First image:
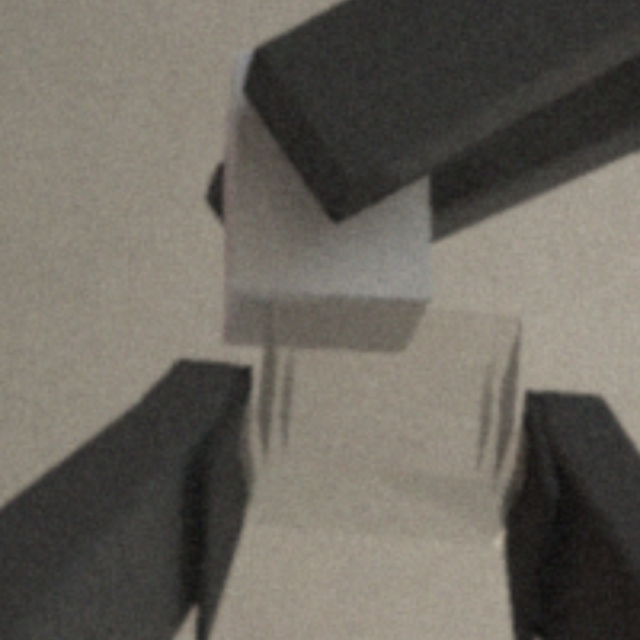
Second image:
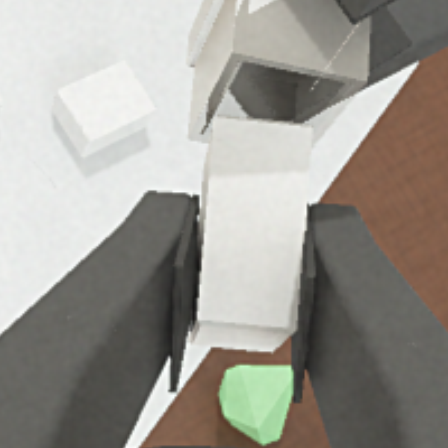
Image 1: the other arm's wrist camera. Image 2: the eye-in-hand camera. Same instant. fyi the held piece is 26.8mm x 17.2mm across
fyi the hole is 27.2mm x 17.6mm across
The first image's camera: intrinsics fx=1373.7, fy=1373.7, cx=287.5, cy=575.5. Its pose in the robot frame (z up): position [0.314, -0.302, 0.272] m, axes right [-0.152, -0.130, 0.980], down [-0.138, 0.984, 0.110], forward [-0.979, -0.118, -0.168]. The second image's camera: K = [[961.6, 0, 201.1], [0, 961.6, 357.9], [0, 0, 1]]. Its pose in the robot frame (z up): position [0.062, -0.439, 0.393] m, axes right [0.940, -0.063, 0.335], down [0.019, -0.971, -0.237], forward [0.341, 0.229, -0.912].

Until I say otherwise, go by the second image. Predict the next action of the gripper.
Swing the held piece's rear end 7° toward the camera, pivoting on its leading end. Roll it 9° clockwise, as seen from its rear end. Move the held piece 2 mm right and 9 mm toward the camera. Then guide it straight in.
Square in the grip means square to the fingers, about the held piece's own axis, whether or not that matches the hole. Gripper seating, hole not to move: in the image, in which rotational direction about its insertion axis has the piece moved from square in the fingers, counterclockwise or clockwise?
Clockwise
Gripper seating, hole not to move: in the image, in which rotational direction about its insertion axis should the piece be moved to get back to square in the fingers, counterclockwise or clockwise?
Counterclockwise
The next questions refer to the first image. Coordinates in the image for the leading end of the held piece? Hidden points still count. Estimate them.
(324, 326)
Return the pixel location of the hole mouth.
(391, 343)
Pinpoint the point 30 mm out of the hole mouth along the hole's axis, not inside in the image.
(410, 153)
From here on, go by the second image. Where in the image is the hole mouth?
(270, 112)
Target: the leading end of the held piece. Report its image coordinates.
(254, 143)
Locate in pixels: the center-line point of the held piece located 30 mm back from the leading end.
(241, 301)
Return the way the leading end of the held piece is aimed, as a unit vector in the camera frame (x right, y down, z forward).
[0.08, -0.99, 0.12]
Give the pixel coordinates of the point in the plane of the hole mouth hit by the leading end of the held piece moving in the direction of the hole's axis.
(255, 135)
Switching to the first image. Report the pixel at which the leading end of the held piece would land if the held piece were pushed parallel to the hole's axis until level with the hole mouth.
(322, 337)
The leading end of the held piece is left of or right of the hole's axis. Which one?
Left
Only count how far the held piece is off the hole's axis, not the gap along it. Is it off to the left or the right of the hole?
left
